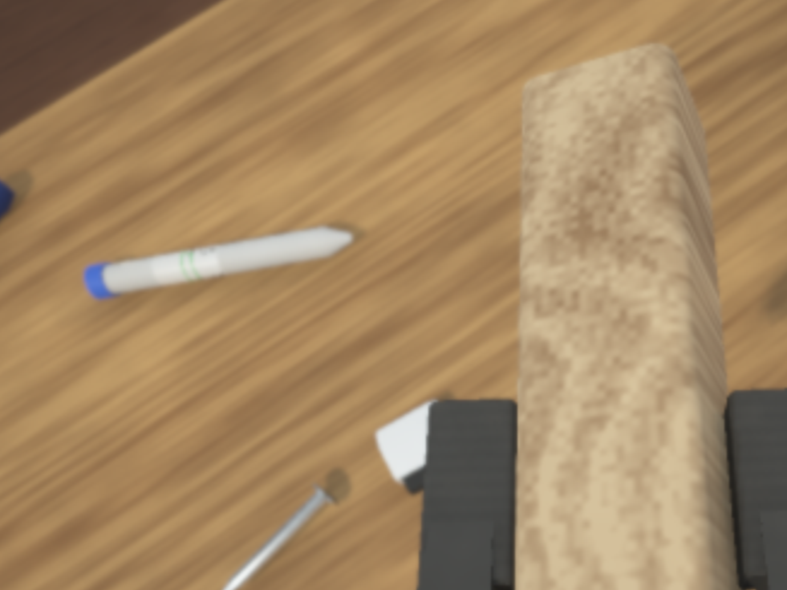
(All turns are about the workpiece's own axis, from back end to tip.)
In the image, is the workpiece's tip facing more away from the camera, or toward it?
away
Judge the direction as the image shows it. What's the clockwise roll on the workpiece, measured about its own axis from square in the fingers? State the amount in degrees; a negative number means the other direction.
-18
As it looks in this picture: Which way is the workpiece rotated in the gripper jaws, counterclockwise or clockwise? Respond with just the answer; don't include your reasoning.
counterclockwise
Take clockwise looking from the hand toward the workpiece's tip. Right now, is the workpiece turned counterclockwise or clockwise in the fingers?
counterclockwise
